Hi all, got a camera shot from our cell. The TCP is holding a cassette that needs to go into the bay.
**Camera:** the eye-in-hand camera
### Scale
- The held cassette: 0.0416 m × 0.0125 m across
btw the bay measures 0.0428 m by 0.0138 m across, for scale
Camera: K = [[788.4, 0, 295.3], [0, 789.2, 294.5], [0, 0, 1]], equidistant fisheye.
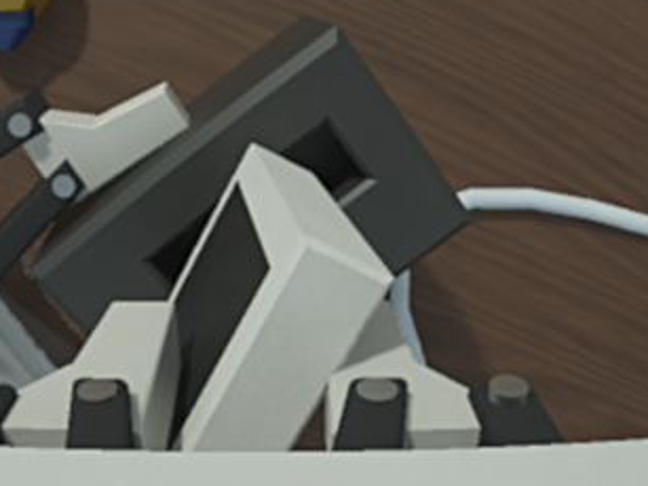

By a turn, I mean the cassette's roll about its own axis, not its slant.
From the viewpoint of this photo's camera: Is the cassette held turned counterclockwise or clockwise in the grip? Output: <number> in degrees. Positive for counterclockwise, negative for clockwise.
-30
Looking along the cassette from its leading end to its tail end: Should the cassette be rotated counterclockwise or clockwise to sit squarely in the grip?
clockwise
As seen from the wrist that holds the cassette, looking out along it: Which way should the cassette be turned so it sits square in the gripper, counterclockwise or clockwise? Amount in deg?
30° counterclockwise
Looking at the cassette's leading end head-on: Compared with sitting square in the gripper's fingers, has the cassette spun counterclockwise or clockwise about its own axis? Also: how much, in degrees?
30° counterclockwise
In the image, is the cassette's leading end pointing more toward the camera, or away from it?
away
